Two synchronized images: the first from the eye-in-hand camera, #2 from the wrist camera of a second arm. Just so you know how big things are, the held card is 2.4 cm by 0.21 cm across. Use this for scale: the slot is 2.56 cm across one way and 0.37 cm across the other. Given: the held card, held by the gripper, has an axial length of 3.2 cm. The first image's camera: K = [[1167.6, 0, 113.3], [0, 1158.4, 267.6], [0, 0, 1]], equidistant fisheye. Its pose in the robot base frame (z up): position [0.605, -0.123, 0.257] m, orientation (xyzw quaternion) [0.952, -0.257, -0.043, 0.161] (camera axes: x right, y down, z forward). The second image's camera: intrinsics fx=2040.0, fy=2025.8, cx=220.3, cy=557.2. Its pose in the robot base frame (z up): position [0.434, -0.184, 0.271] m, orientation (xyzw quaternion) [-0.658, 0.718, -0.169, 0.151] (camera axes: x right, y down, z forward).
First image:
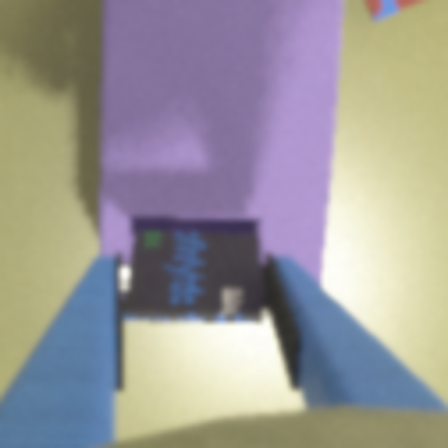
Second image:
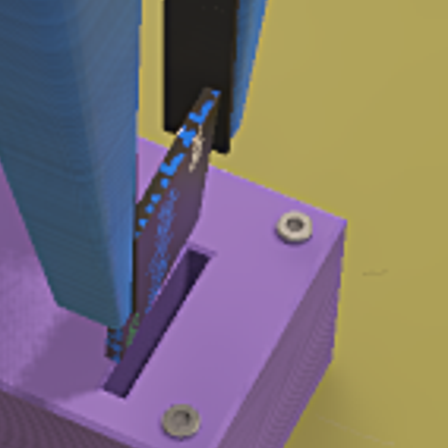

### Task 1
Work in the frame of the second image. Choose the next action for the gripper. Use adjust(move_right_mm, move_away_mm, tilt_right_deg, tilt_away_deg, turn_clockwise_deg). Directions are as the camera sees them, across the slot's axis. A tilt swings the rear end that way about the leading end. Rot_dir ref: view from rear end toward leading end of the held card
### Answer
adjust(0.4, -0.2, -5, 8, 1)
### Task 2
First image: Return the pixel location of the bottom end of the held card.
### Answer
(197, 237)
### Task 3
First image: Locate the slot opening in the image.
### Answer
(194, 227)
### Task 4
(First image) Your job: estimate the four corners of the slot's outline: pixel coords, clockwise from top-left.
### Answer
(129, 217), (259, 220), (258, 238), (129, 235)
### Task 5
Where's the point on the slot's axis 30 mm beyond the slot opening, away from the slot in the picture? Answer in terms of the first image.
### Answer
(205, 278)
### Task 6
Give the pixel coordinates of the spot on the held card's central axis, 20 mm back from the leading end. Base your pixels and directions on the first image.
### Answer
(195, 285)
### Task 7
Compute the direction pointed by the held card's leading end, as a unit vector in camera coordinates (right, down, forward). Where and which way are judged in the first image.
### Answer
[0.08, -0.45, 0.89]
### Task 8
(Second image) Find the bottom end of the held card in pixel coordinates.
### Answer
(152, 287)
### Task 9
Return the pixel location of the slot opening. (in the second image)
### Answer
(156, 319)
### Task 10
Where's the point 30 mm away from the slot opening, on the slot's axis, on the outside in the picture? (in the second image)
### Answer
(151, 185)
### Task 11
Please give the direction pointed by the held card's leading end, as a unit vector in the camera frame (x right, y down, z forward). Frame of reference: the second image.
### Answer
[-0.09, 0.32, 0.94]
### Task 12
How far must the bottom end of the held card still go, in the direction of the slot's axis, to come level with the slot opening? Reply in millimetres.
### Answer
7 mm
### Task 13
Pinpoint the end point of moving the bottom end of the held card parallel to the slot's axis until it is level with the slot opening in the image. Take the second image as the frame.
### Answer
(153, 318)
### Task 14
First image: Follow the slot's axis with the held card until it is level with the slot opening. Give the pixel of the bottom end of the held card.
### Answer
(194, 225)
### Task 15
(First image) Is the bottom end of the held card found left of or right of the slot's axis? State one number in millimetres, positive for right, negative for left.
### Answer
0
